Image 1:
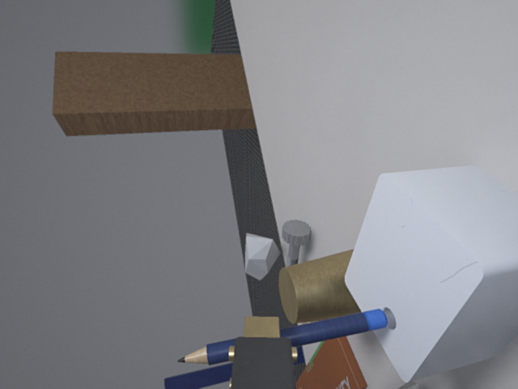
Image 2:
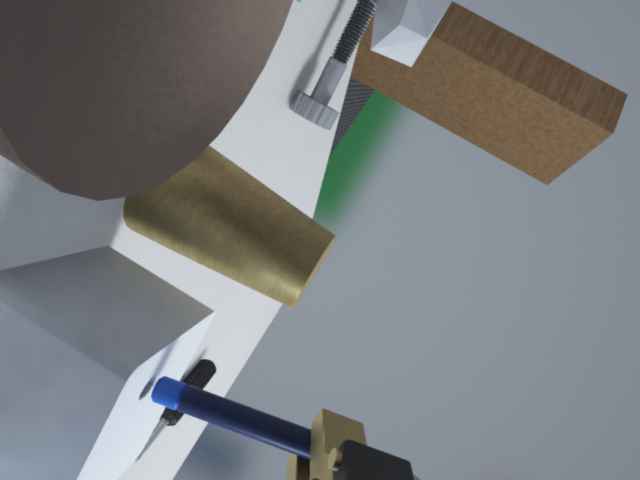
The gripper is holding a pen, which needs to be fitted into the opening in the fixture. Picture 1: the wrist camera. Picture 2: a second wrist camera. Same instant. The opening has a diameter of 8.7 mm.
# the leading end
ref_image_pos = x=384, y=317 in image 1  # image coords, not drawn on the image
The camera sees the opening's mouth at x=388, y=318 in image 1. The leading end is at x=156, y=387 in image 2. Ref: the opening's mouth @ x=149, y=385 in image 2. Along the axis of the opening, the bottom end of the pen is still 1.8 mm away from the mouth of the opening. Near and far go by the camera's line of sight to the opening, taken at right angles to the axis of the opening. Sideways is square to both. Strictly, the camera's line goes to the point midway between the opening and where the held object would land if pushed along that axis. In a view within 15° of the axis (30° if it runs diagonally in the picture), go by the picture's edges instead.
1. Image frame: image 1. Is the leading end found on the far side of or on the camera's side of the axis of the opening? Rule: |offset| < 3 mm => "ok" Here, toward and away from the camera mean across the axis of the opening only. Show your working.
Image 1: leading end at x=384, y=317, opening at x=388, y=318
Image 2: leading end at x=156, y=387, opening at x=149, y=385
Let g be the gap along the axis, d the offset away from image 1's camera, and s the offset downward in image 1
s ≈ -0.8 mm
In image 1 it looks 1.7 mm out along the axis: 0.85 g + 0.53 d = 1.7
In image 2 it looks -0.4 mm across the axis (down is positive): -0.99 d + 0.17 s = -0.4
Solving: g = 1.8 mm, d = 0.3 mm
Answer: ok

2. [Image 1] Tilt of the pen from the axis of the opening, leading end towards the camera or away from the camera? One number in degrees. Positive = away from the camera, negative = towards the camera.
-11
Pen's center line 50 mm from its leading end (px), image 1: x=269, y=341
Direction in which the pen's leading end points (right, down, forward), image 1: [0.98, -0.17, 0.08]
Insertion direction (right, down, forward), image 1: [0.96, -0.09, 0.26]
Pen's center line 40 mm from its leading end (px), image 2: x=281, y=433
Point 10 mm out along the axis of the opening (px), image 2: x=177, y=403
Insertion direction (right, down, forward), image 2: [-0.86, -0.51, 0.07]
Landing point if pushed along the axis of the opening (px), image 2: x=151, y=384
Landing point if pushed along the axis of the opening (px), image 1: x=387, y=316
